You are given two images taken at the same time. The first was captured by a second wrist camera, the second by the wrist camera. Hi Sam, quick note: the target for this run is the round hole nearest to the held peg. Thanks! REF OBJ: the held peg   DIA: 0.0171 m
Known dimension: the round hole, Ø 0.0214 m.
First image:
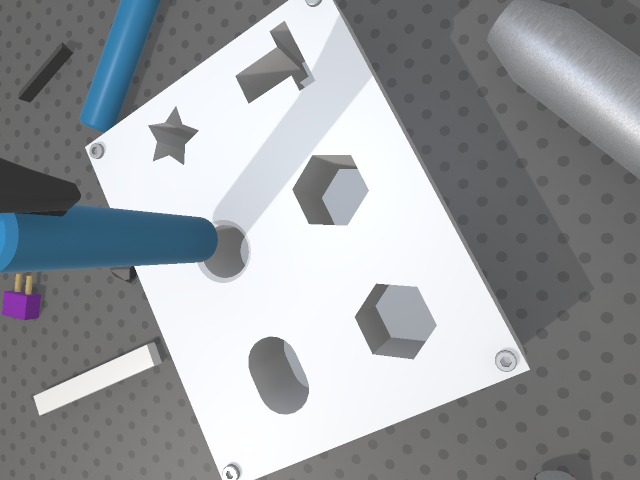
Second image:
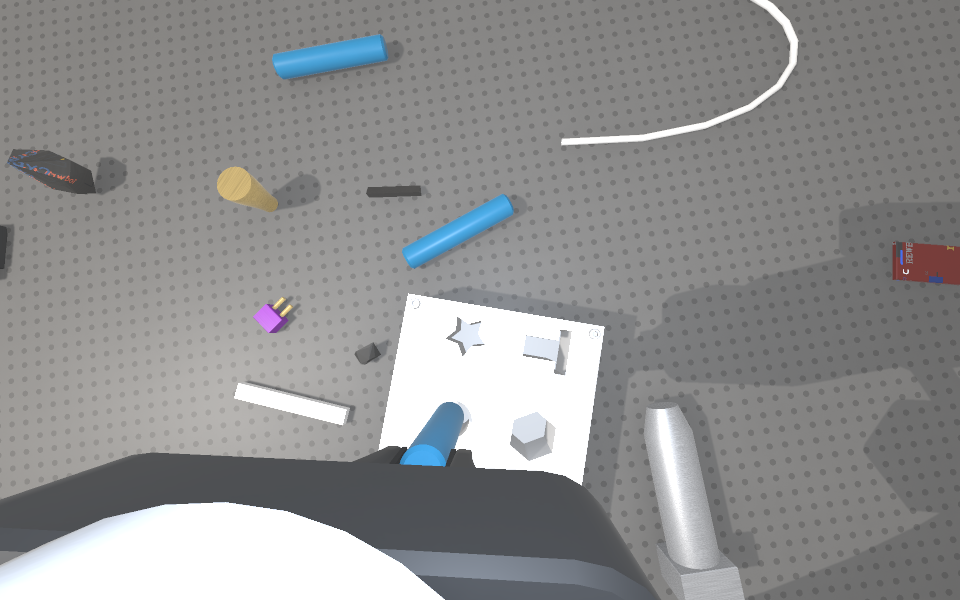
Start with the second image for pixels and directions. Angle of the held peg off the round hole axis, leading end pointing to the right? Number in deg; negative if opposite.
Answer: 0
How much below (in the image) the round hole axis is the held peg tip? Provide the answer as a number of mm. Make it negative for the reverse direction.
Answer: -5.4
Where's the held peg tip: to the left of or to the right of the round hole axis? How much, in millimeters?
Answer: Right, 0.2 mm
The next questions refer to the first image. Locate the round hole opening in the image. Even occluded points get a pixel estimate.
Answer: x=222, y=251
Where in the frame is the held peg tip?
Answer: x=200, y=239
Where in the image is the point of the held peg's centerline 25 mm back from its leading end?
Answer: x=158, y=238
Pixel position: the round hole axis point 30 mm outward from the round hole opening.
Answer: x=177, y=252
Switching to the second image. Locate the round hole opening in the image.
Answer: x=451, y=421
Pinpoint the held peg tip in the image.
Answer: x=449, y=416
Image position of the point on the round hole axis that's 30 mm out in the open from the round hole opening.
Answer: x=445, y=434
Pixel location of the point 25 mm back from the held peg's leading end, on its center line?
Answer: x=444, y=427
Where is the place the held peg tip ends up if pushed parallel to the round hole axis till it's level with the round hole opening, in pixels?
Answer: x=451, y=412
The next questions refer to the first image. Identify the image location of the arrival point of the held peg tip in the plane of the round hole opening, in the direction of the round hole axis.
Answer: x=215, y=240
